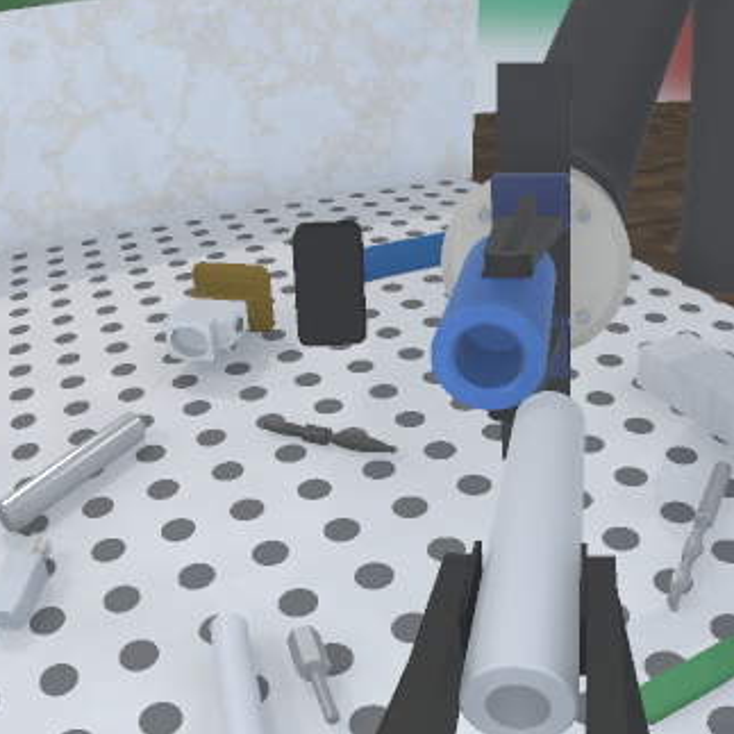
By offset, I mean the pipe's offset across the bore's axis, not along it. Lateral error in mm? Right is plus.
14.9 mm
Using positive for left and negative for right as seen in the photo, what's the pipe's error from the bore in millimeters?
-14.9 mm
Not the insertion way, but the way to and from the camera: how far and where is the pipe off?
8.8 mm too far from the camera
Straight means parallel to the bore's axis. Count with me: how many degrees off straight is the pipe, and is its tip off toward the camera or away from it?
6 degrees, away from the camera.
